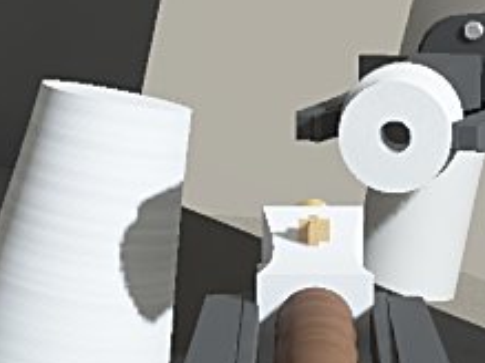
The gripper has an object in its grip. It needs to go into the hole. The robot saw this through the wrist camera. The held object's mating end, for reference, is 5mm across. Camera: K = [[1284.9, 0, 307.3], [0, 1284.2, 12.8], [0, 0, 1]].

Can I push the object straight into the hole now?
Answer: Not yet. Tilt the object's back end 8° left and 7° up in the image, pivoting on its leading end. Shift the object 6.4 mm right and 3.6 mm up in the image. Then push it straight in.

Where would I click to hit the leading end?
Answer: (311, 217)

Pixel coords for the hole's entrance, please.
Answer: (394, 136)

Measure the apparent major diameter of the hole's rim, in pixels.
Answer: 34 px

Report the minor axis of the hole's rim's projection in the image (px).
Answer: 33 px

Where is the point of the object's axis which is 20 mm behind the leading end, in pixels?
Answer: (313, 274)

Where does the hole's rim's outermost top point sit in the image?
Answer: (394, 120)

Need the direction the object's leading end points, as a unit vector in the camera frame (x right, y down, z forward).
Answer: [-0.01, -0.15, 0.99]

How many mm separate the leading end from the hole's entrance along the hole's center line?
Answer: Unclear from nearly end-on: roughly 41 to 63 mm. A look from the side would help.

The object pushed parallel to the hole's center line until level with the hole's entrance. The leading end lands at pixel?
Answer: (355, 158)

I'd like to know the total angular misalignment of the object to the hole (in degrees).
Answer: 11°
